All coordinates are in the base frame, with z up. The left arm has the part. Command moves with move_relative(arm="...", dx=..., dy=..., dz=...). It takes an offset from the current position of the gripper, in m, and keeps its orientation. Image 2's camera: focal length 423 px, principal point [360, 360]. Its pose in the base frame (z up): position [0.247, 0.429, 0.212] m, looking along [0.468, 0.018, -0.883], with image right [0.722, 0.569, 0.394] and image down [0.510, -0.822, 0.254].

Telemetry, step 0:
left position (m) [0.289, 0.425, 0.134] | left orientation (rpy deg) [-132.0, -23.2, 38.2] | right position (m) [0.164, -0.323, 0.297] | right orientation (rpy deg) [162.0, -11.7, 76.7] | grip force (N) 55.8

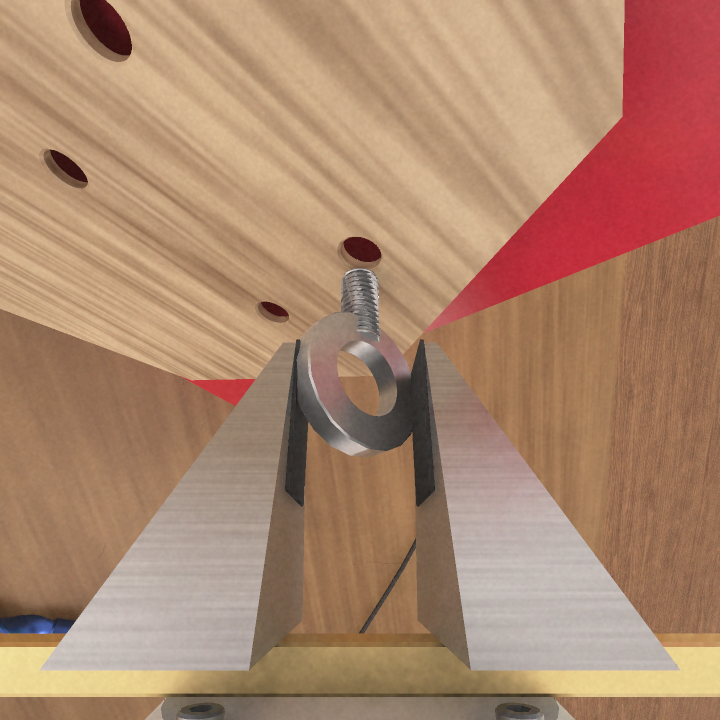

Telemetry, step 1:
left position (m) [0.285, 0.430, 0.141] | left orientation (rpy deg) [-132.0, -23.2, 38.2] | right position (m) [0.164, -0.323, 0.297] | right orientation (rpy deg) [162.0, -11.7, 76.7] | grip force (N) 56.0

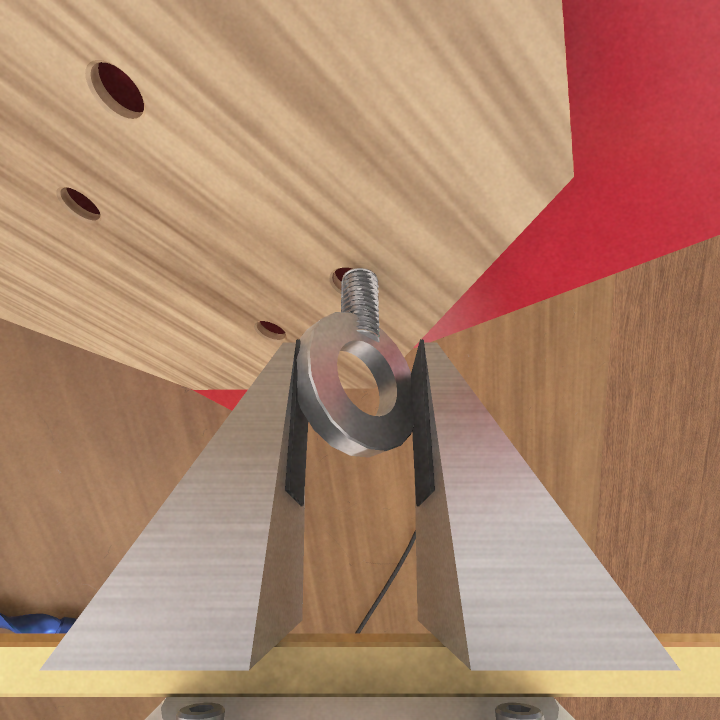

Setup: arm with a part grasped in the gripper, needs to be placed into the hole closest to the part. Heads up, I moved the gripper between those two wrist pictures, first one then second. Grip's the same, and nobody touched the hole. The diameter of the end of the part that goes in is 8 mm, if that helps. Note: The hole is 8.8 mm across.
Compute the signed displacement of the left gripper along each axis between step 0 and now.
[-0.004, 0.005, 0.007]
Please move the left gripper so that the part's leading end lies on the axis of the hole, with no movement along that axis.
move_relative(arm="left", dx=0.000, dy=-0.002, dz=-0.004)
